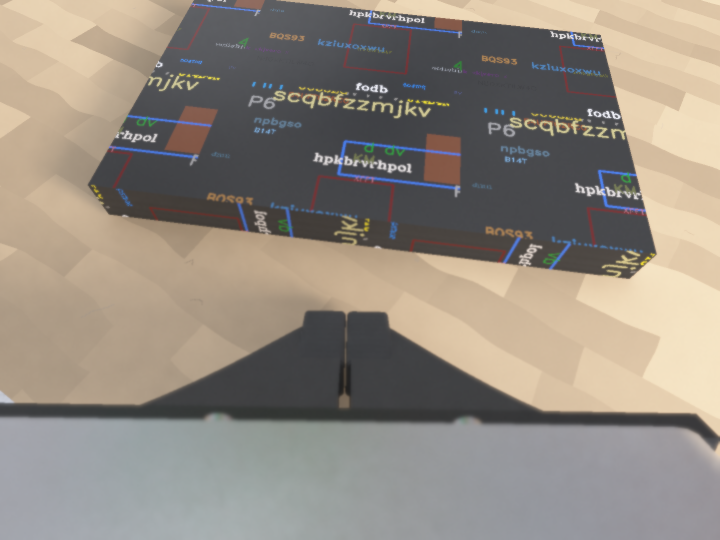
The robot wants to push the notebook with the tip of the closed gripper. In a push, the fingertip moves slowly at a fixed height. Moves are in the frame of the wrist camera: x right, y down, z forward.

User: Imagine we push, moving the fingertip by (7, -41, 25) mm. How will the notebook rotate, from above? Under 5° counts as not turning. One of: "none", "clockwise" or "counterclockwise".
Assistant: none

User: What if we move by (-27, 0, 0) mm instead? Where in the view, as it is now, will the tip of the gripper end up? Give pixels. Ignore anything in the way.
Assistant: (237, 326)
